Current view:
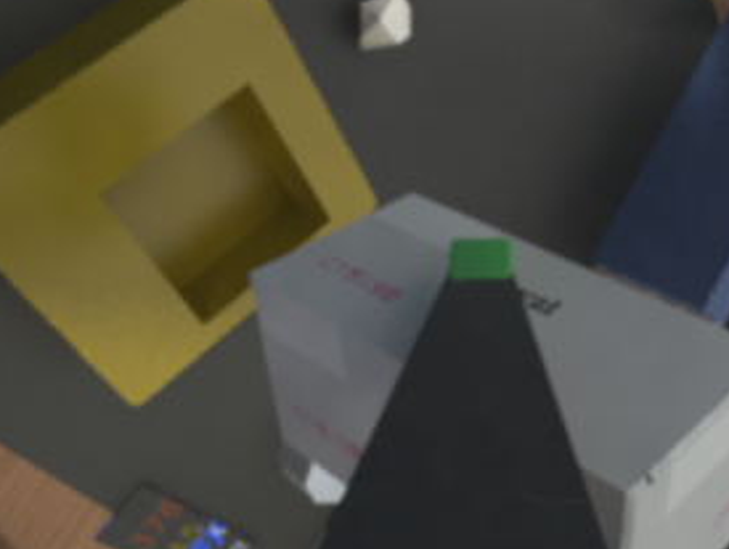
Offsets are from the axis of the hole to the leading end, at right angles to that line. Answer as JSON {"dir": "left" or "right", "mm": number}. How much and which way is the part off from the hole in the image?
{"dir": "left", "mm": 5.5}
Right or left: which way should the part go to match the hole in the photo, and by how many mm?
Right, 5.5 mm
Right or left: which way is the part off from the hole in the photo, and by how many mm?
Left, 5.5 mm
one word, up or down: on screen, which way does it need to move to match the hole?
up
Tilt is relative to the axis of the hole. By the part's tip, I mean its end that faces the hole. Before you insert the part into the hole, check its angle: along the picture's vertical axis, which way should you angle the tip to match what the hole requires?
Down
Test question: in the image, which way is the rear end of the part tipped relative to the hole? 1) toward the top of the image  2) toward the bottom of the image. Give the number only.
2
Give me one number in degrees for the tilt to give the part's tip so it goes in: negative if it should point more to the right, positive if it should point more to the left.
-8.2°
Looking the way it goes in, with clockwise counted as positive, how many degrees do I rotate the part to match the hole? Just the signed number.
-19.4
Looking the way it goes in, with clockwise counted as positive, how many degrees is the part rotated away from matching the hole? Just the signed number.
+19.4
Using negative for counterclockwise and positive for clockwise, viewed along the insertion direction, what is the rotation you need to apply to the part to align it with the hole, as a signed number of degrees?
-19.4°
